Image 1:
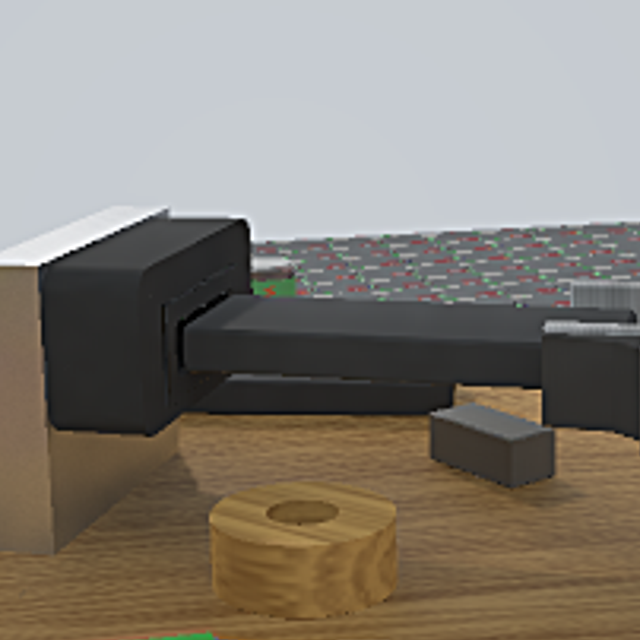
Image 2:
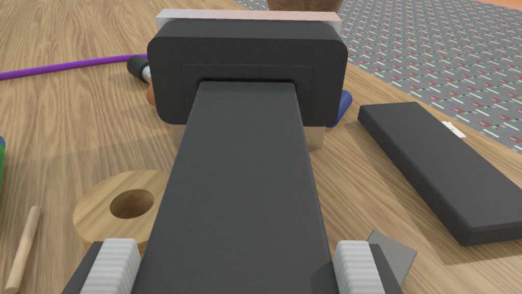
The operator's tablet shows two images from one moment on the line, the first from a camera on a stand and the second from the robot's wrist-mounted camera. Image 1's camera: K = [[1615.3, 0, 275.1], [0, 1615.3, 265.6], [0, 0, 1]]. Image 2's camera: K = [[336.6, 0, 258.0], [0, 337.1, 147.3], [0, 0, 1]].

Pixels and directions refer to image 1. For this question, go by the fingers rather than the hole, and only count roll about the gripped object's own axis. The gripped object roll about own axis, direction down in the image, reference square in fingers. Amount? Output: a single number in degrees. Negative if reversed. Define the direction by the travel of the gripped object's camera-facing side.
0
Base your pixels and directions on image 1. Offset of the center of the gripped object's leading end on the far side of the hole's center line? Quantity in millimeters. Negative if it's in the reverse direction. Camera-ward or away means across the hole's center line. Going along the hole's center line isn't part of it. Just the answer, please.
0
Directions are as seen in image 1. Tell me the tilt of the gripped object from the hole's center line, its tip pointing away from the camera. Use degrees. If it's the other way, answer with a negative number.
0
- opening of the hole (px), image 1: [206, 331]
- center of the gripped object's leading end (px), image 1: [207, 331]
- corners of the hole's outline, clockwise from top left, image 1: [177, 326], [231, 291], [233, 335], [179, 374]
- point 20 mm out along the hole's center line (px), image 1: [272, 334]
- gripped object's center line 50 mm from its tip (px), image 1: [374, 338]
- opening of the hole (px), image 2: [247, 92]
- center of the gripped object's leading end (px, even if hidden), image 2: [247, 92]
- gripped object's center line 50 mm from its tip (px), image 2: [244, 151]
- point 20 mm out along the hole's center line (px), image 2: [246, 112]
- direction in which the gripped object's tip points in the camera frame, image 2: [0.00, -0.57, 0.82]
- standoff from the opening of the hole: 0 mm
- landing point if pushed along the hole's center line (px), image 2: [247, 92]
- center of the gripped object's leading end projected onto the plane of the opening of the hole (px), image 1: [206, 331]
